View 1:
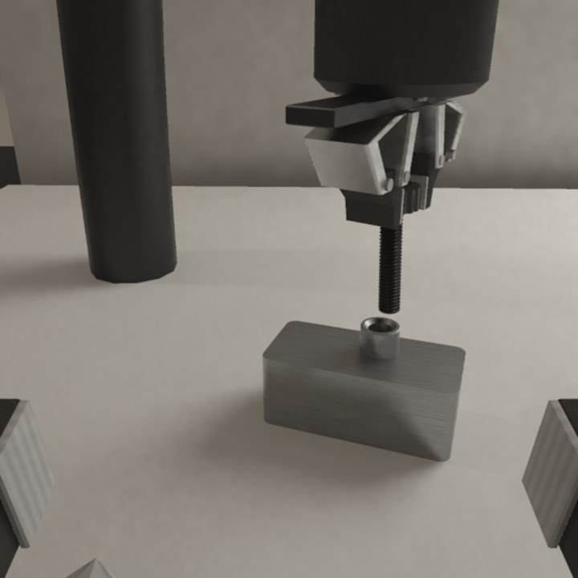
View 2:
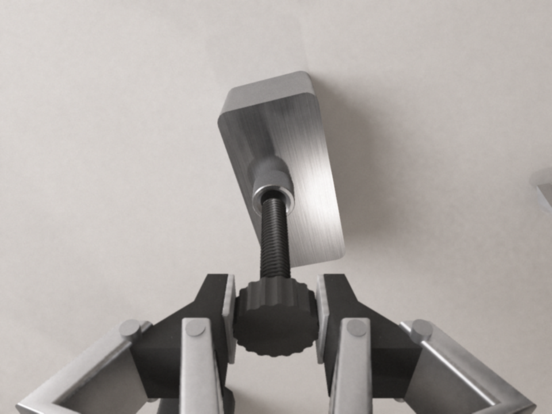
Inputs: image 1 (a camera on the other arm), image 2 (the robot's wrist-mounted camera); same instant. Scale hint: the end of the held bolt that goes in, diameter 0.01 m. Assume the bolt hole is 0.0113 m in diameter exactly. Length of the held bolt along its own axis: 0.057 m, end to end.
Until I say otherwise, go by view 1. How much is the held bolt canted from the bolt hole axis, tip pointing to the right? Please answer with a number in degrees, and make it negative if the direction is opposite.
3
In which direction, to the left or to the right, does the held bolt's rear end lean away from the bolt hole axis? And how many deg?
left, 3°
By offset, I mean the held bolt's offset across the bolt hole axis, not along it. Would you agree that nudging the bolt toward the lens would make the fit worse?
Yes
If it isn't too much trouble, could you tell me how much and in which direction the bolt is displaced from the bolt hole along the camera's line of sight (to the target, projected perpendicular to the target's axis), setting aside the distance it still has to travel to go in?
2 mm toward the camera
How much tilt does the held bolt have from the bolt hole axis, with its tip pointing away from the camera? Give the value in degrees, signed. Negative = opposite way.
0
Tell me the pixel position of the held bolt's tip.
(389,309)
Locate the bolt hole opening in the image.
(380,325)
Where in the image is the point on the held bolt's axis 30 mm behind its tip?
(390,247)
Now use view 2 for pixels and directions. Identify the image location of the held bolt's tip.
(274,207)
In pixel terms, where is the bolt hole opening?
(273,203)
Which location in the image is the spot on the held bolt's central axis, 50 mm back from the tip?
(276,311)
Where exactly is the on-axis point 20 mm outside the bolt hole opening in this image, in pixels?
(273,232)
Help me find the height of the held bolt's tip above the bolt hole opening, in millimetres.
9 mm
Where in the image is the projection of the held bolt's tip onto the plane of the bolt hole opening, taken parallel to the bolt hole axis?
(274,195)
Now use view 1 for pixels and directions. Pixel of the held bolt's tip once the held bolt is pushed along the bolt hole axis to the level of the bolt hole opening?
(387,327)
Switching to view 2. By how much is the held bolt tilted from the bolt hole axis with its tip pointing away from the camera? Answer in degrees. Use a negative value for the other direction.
-2
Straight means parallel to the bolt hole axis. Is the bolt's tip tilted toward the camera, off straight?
Yes.
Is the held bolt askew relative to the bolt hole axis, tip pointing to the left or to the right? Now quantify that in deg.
left, 1°
